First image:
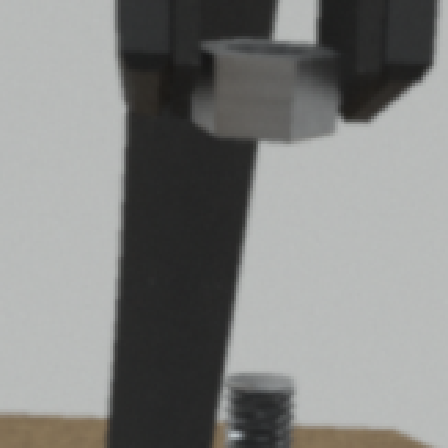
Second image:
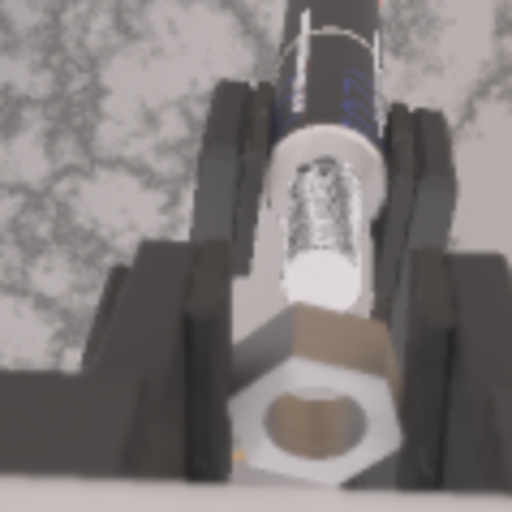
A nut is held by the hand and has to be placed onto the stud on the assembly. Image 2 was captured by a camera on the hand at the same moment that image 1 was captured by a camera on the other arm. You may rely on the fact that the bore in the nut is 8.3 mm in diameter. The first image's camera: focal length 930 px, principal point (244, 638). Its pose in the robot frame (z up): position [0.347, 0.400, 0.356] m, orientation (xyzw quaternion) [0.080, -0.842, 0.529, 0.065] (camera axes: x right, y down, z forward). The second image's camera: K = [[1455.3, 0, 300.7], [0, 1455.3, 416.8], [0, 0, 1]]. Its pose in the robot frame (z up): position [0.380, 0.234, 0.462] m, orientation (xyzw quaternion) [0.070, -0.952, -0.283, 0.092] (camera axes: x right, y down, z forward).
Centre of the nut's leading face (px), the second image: (318, 365)

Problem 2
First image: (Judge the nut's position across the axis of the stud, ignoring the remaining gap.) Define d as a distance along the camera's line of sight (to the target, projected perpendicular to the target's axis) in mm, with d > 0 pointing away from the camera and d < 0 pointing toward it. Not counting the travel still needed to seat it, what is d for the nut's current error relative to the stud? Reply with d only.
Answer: 5
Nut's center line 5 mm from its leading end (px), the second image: (316, 408)

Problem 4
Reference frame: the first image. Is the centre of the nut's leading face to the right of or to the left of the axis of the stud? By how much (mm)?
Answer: Left, 1 mm
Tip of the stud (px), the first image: (260, 379)
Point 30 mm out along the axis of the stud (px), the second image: (314, 454)
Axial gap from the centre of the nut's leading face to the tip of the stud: 24 mm
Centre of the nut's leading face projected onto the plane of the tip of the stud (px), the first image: (255, 371)
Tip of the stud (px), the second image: (321, 285)
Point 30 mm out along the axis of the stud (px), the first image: (271, 49)
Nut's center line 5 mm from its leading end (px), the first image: (266, 70)

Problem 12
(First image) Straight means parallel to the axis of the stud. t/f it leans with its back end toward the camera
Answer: true

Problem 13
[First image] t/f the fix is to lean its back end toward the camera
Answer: false
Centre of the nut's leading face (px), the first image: (263, 128)
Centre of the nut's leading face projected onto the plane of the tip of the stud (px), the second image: (323, 241)

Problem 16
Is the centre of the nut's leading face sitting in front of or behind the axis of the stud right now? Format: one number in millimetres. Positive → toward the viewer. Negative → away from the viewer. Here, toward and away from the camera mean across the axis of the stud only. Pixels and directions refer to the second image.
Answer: +5

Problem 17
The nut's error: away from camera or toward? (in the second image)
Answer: Toward the camera.
